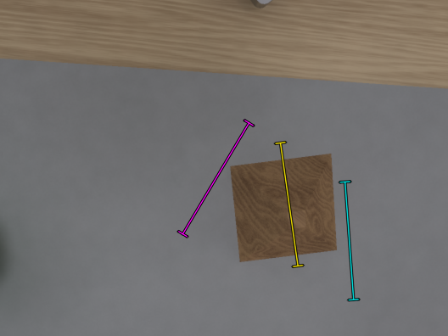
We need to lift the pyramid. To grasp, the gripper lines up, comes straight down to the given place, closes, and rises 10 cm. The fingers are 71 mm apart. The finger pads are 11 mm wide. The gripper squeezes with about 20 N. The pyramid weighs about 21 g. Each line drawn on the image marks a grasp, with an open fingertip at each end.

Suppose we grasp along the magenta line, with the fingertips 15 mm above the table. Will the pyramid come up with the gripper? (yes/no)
no
